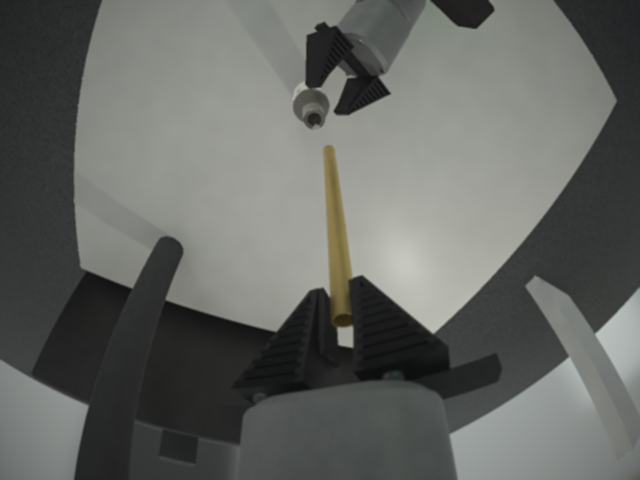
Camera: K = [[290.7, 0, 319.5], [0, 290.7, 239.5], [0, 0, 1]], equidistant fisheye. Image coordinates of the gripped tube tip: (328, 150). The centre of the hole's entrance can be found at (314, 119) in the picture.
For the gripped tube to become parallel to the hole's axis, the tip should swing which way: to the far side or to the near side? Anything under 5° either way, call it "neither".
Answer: neither
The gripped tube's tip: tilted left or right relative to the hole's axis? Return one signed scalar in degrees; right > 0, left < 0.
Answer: 3.9
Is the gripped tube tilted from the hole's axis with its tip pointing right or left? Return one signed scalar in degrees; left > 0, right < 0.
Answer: -3.9
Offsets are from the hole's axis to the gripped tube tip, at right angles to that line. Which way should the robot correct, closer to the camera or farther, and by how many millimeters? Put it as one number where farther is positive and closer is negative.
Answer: -28.7 mm
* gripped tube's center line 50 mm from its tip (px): (331, 176)
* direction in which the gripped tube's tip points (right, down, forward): [-0.01, -0.63, 0.78]
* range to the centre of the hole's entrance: 23.7 cm
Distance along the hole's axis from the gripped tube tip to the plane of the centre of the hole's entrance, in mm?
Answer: Unclear from nearly end-on: about 0 to 11 mm. A side view would help.
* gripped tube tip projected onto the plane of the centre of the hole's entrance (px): (328, 149)
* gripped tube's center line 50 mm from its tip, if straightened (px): (336, 174)
